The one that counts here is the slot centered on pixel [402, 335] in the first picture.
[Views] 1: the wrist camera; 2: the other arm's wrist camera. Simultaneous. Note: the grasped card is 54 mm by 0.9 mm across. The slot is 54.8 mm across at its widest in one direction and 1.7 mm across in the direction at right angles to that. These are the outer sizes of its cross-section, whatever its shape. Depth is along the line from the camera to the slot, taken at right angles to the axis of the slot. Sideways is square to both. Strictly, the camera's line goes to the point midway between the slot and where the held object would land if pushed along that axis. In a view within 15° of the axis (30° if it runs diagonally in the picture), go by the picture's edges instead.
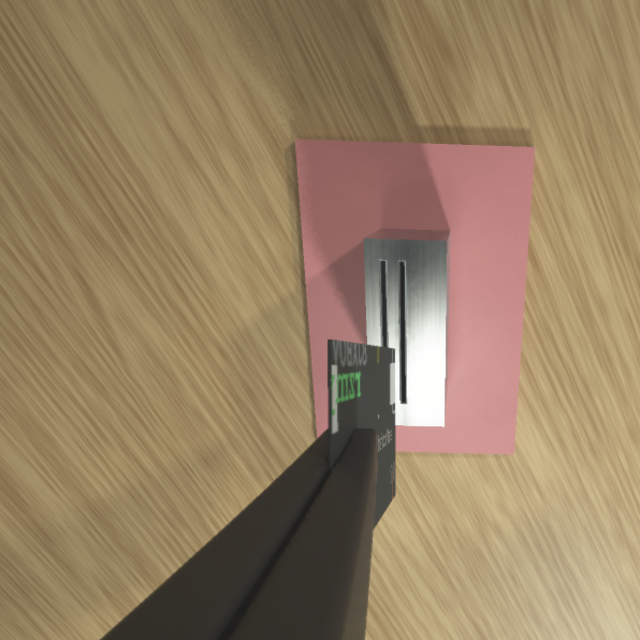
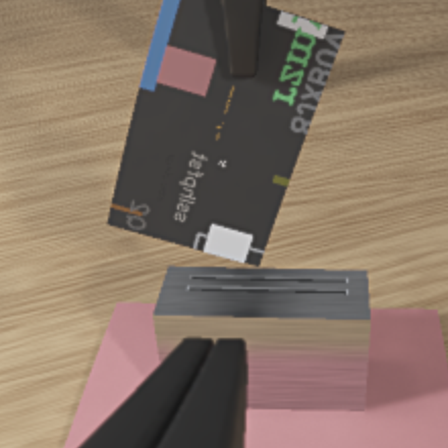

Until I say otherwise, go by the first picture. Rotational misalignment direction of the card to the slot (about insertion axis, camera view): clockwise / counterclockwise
counterclockwise

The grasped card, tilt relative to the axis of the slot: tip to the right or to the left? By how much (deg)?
7° right

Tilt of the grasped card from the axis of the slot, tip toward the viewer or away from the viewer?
away

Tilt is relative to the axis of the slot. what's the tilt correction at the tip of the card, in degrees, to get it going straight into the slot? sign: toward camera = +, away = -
+17°

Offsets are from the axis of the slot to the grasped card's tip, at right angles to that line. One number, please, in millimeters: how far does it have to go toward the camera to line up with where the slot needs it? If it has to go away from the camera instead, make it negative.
+27.4 mm

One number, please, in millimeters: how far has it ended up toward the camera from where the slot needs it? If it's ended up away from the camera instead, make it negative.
-27.4 mm
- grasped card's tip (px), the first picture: [394, 422]
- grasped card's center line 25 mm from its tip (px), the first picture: [382, 430]
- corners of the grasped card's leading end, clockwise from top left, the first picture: [392, 352], [395, 352], [395, 490], [393, 490]
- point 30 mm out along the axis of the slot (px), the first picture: [392, 360]
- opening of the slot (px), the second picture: [266, 289]
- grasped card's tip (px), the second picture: [182, 245]
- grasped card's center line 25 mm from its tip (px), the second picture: [201, 181]
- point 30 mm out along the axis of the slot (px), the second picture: [264, 213]
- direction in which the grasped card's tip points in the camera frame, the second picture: [-0.36, 0.80, 0.49]
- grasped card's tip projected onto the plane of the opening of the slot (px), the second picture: [186, 285]
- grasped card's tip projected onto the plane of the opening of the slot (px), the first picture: [399, 405]
